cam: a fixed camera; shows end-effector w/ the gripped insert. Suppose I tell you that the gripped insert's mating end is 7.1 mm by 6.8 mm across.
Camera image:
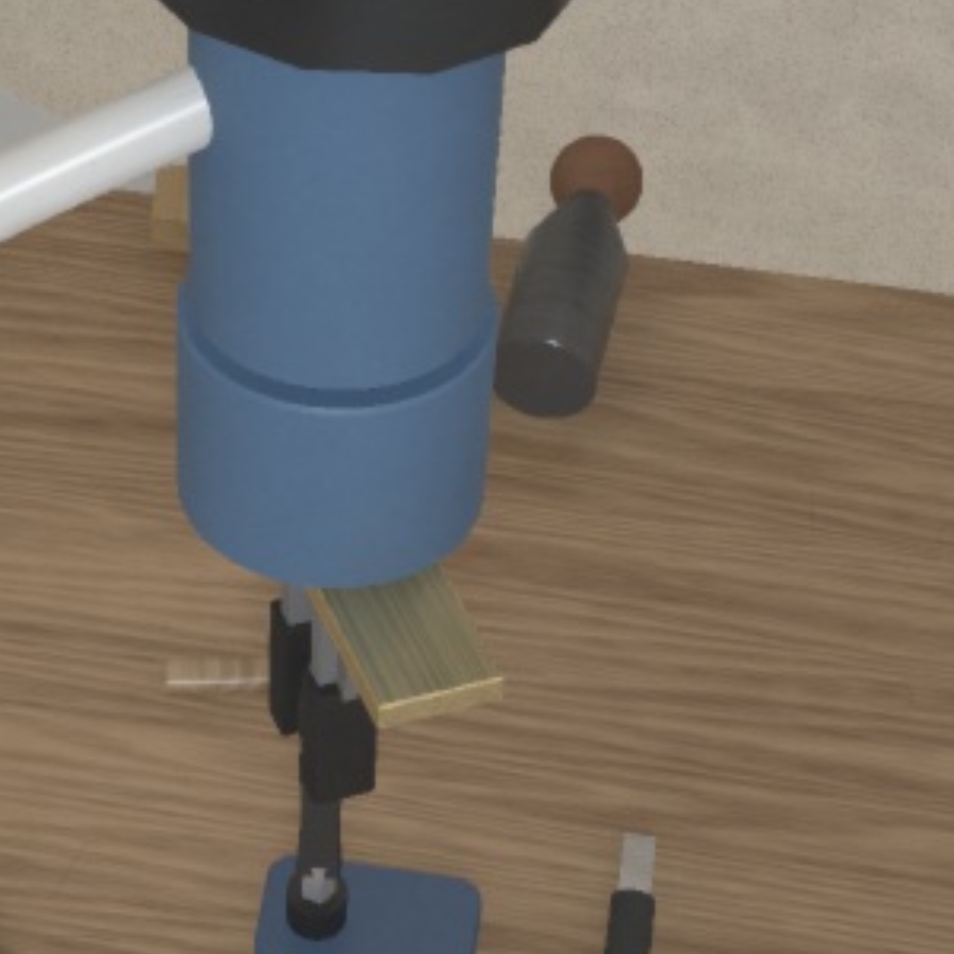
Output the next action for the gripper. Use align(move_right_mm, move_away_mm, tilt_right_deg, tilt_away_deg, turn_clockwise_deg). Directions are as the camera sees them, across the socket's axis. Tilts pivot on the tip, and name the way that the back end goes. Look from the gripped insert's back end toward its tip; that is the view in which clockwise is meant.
align(-0.1, 1.3, 0, -4, 2)
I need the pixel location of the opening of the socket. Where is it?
[317, 890]
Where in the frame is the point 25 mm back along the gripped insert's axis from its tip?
[320, 813]
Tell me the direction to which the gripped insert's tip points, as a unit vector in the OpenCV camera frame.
[0.02, 0.75, 0.66]
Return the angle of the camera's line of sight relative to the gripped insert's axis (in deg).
39.8°
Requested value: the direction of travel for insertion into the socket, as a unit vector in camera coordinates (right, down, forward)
[0.03, 0.71, 0.70]
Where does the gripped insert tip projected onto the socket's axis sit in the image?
[317, 886]
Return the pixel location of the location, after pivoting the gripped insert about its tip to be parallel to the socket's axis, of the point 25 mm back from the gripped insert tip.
[319, 819]
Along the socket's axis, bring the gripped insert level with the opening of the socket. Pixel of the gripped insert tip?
[317, 895]
